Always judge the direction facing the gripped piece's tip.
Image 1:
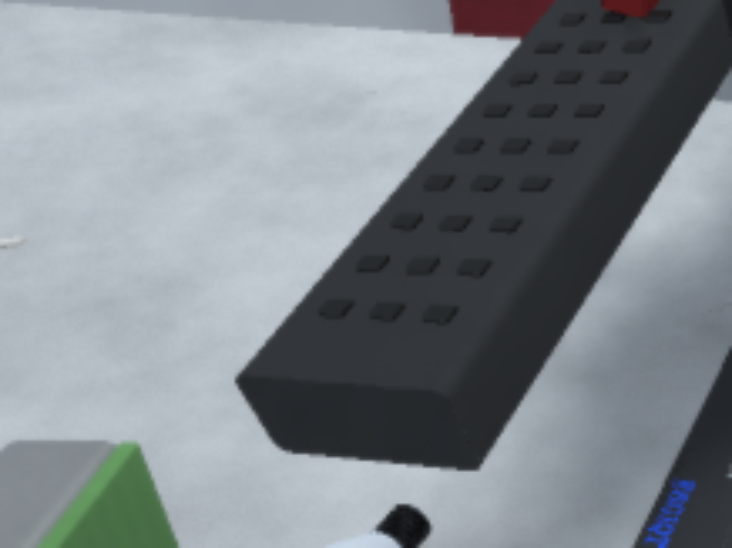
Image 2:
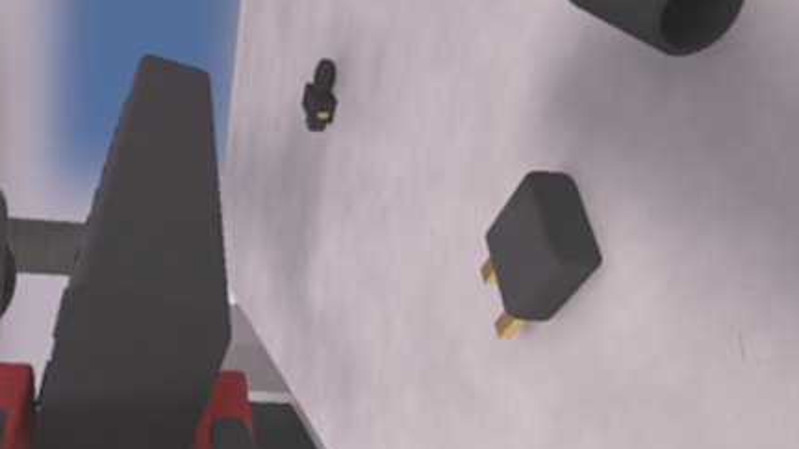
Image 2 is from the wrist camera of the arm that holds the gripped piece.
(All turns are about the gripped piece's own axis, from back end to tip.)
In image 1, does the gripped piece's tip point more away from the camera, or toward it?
toward

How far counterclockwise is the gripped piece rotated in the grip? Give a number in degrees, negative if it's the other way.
14
